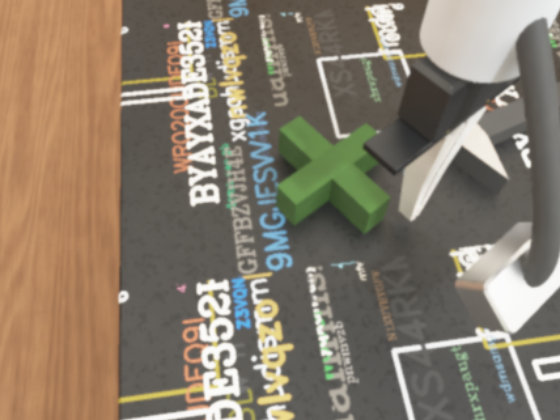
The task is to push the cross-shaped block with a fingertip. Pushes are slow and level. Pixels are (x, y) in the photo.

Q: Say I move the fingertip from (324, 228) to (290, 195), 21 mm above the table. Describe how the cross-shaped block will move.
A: It slides, and turns clockwise by about 20° (seen from above).
